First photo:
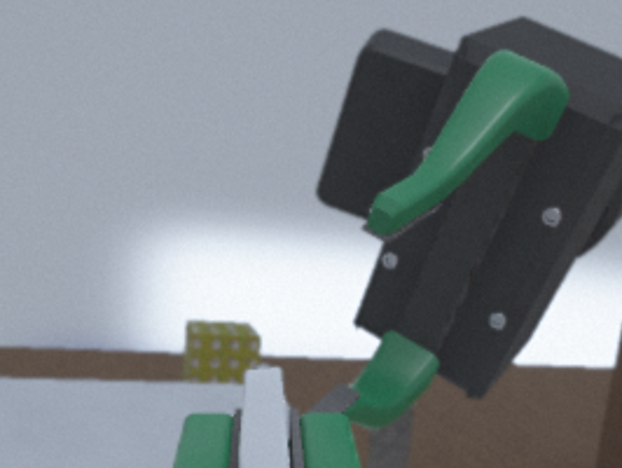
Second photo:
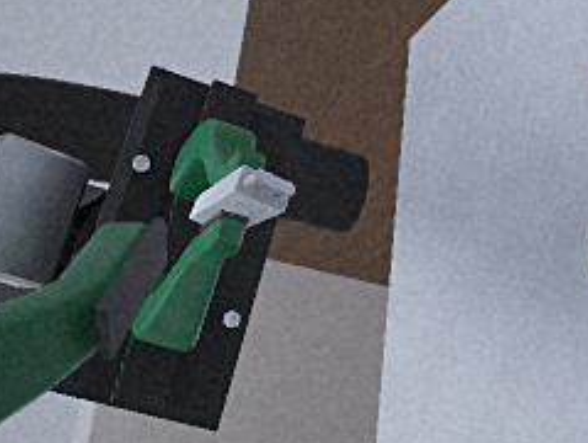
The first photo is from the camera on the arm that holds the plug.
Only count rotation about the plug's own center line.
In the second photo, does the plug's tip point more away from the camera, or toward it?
toward
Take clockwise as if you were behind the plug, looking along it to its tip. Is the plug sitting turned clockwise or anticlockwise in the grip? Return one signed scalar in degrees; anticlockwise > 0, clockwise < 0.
+5
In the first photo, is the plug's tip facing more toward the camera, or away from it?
away
